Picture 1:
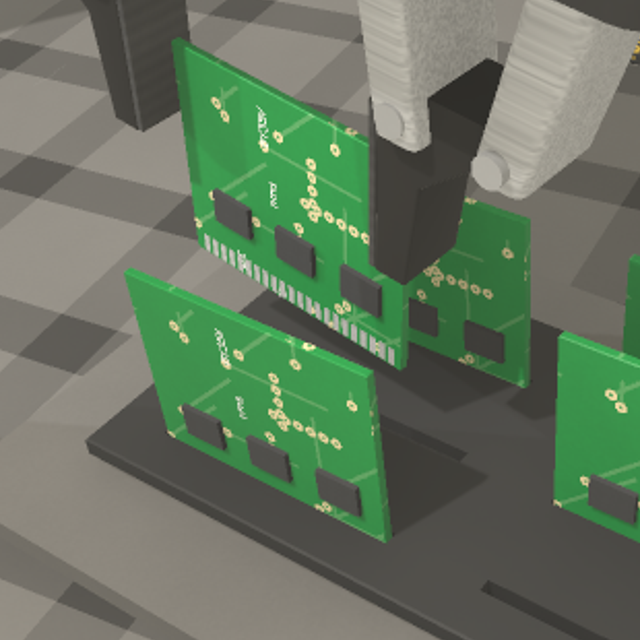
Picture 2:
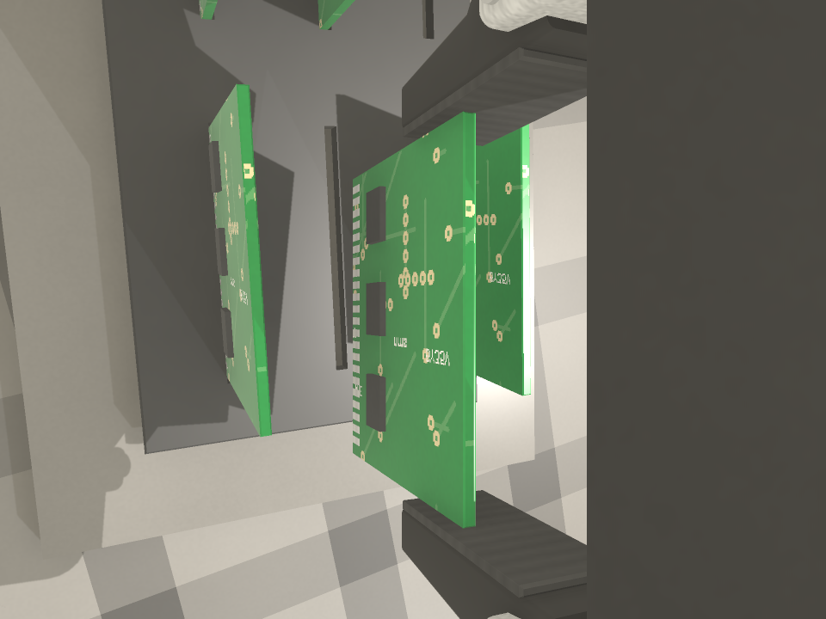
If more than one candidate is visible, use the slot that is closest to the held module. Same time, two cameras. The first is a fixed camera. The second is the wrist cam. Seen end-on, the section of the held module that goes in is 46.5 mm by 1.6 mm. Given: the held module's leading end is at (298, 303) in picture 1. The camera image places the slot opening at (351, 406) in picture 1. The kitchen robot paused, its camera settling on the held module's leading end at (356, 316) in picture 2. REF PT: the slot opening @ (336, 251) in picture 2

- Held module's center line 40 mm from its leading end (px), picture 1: (286, 100)
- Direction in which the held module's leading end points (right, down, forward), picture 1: [-0.04, 0.66, 0.75]
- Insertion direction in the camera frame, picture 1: [0.05, 0.71, 0.70]
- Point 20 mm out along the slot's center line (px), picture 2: (369, 255)
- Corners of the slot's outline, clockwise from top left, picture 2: (324, 125), (336, 126), (347, 368), (336, 370)
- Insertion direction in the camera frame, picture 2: [-0.39, -0.12, 0.91]
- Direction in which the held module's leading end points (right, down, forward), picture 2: [-0.39, 0.00, 0.92]
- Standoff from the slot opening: 17 mm
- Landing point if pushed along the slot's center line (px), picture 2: (329, 305)
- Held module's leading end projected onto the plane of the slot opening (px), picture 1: (310, 379)

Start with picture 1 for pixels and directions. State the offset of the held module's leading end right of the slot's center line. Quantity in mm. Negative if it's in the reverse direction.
-6

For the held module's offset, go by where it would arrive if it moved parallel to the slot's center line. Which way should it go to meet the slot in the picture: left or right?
Right

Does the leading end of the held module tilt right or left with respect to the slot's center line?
Left

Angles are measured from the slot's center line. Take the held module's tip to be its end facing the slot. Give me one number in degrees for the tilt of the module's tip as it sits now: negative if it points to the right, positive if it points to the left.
+4.3°

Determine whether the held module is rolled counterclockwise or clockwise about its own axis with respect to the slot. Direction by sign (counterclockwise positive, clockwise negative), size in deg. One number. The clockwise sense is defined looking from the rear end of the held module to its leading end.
-4.8

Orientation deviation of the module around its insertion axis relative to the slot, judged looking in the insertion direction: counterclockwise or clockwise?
clockwise

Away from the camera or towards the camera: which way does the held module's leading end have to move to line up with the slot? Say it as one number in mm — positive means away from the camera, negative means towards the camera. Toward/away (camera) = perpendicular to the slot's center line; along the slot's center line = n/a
-9

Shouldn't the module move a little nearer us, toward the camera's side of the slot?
Yes

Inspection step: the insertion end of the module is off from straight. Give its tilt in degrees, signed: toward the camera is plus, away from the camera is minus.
-5.2°

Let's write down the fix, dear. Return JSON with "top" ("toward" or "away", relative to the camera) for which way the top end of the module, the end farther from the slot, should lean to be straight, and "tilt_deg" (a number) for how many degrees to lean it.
{"top": "away", "tilt_deg": 5.2}
